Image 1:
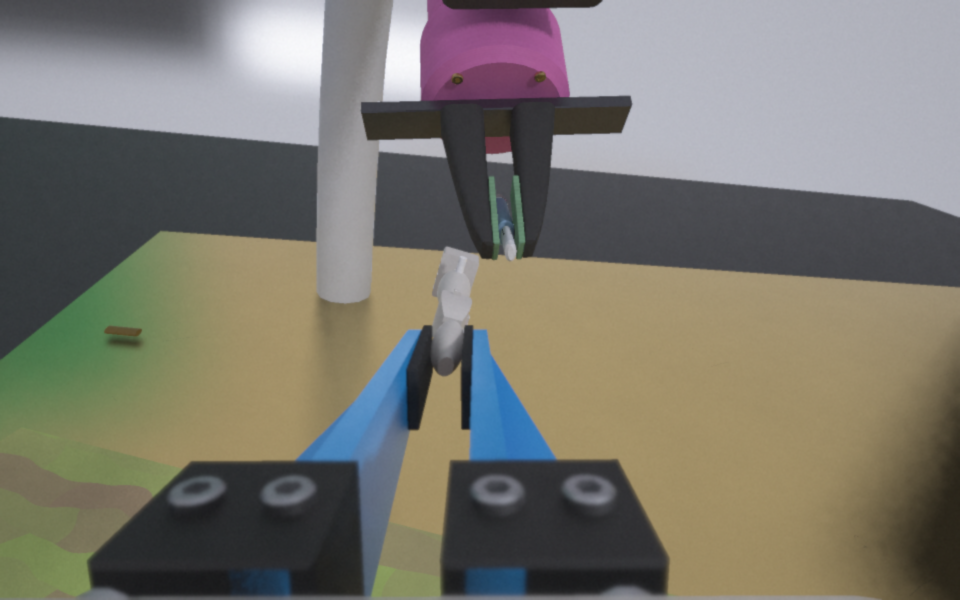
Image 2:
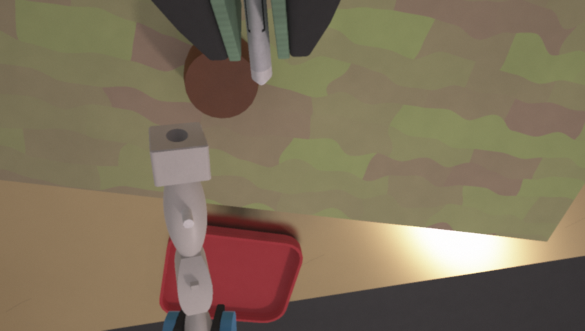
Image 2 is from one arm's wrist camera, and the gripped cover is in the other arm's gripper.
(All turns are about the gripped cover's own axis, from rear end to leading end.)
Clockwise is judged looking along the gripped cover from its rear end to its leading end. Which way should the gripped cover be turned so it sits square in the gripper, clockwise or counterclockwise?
counterclockwise
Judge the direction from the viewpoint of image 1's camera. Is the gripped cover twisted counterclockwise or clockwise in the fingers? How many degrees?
clockwise, 17.1°
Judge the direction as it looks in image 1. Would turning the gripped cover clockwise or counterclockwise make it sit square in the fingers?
counterclockwise
